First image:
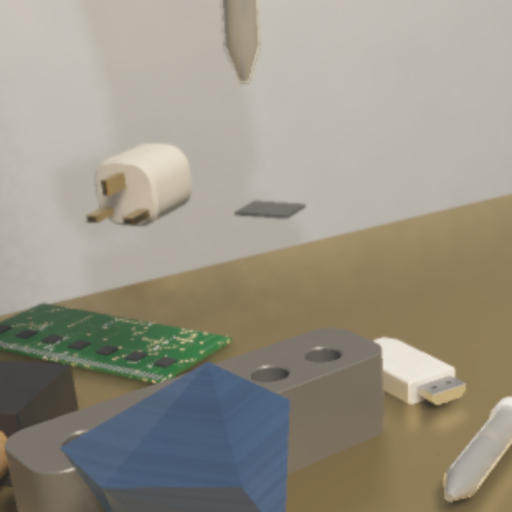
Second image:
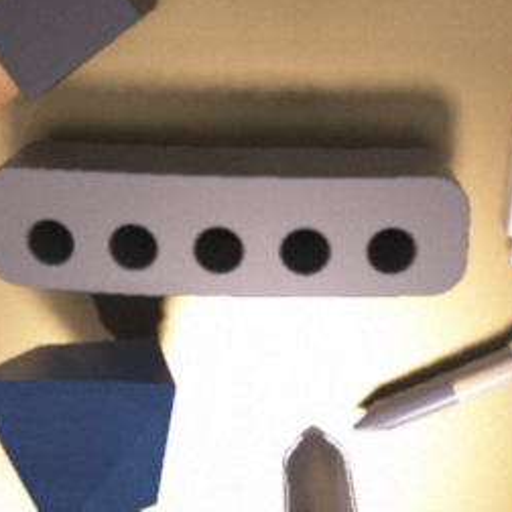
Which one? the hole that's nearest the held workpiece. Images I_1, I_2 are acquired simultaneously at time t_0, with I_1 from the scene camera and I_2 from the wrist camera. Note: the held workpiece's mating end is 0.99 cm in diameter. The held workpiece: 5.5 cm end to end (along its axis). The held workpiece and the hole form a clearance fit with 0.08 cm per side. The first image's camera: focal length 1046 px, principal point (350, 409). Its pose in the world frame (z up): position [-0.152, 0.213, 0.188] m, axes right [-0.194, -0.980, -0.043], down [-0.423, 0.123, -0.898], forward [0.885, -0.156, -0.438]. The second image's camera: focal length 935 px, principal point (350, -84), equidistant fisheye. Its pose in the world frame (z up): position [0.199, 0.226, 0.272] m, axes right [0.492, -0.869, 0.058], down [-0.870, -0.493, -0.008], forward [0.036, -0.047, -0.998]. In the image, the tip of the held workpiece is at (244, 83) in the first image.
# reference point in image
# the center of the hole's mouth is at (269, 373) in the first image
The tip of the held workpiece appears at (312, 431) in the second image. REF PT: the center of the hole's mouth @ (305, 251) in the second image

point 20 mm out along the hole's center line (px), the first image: (264, 310)
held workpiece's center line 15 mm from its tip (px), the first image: (240, 23)
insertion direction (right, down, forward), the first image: [0.04, 0.90, 0.44]
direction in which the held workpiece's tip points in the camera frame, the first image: [0.02, 0.90, 0.43]
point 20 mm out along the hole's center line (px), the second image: (306, 283)
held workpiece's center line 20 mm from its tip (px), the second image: (320, 506)
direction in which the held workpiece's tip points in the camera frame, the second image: [-0.08, 0.00, 1.00]
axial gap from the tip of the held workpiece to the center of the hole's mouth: 83.4 mm
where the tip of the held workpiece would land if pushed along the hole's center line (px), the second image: (305, 249)
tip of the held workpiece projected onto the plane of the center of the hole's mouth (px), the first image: (268, 372)
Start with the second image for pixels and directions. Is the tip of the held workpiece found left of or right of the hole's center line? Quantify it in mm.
0.0 mm
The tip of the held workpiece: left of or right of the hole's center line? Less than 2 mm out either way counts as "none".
none
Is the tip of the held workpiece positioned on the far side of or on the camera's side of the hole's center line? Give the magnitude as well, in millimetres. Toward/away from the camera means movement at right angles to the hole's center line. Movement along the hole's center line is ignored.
camera's side, 0.6 mm
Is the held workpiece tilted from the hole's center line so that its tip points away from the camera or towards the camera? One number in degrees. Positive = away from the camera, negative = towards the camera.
-1
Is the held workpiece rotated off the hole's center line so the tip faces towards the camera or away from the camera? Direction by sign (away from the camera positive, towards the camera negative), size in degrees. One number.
-1
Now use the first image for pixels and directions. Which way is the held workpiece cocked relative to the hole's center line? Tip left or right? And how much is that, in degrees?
left, 2°
